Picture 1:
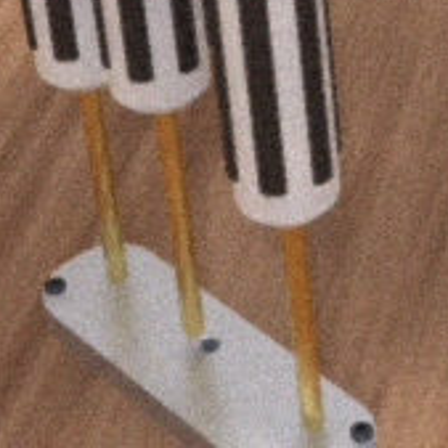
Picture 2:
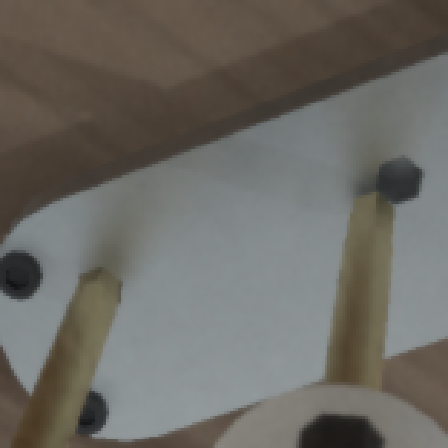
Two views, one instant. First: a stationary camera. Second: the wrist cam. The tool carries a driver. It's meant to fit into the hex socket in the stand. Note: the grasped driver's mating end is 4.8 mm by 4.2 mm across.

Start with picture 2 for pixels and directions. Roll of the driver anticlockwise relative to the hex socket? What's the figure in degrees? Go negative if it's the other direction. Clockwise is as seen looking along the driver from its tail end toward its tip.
-3
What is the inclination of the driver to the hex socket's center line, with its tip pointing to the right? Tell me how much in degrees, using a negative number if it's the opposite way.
1
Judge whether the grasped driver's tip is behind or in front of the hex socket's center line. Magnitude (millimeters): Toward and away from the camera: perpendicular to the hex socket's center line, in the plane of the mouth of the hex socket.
behind, 2.6 mm
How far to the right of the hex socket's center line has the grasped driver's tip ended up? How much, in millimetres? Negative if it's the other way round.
-2.5
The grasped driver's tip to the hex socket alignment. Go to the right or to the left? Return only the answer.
right
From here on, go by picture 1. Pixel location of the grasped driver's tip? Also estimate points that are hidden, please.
(194, 331)
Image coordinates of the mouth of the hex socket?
(210, 345)
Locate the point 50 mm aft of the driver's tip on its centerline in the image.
(168, 136)
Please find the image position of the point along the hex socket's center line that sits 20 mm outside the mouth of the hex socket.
(200, 270)
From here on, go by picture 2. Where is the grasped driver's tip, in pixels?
(372, 214)
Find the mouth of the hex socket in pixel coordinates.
(399, 180)
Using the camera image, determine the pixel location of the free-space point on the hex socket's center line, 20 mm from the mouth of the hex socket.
(396, 253)
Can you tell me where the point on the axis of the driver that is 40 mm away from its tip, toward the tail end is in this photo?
(352, 380)
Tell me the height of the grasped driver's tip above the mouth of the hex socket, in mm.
2.8 mm
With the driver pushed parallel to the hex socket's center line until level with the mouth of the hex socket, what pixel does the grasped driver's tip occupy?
(373, 204)
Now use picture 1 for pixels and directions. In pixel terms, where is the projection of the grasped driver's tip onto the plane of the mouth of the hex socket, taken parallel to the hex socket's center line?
(195, 341)
